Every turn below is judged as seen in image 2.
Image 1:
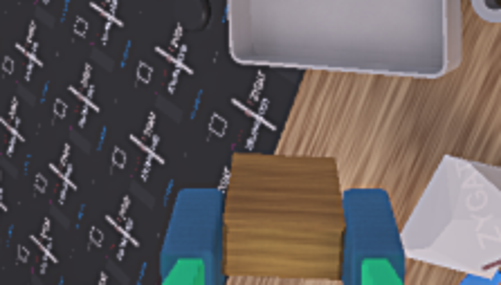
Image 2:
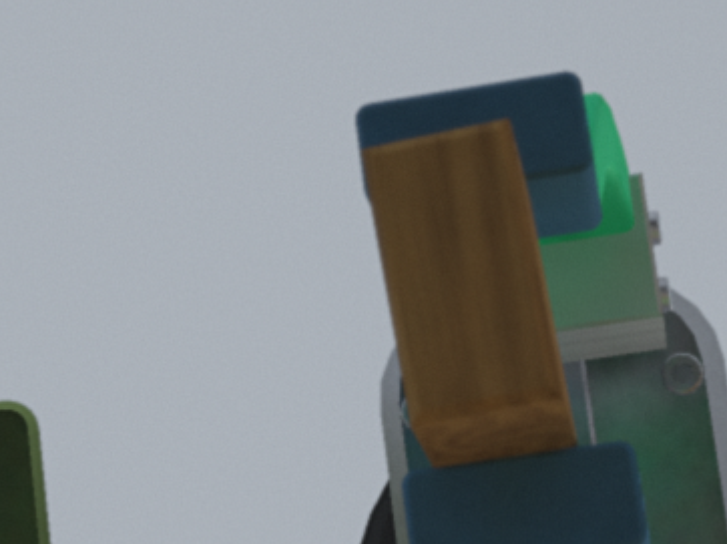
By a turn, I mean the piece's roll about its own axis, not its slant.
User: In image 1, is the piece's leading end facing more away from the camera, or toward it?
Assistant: away
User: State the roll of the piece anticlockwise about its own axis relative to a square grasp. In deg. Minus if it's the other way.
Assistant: 3
